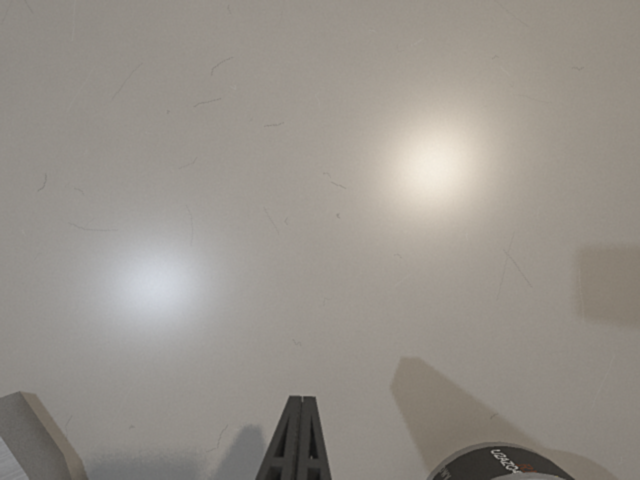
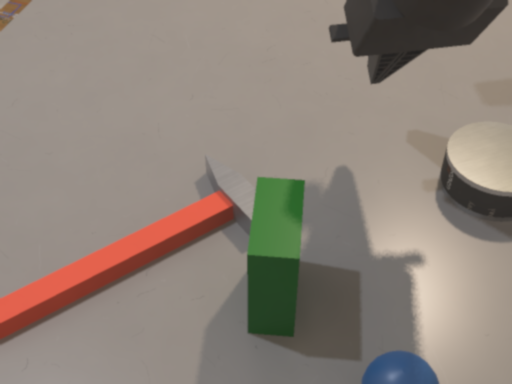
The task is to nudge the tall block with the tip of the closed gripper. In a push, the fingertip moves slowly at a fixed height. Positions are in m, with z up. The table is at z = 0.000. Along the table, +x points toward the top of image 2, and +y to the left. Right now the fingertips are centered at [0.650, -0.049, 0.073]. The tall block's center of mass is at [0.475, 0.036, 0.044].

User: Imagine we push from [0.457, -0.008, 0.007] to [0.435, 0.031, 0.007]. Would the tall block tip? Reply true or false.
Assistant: false
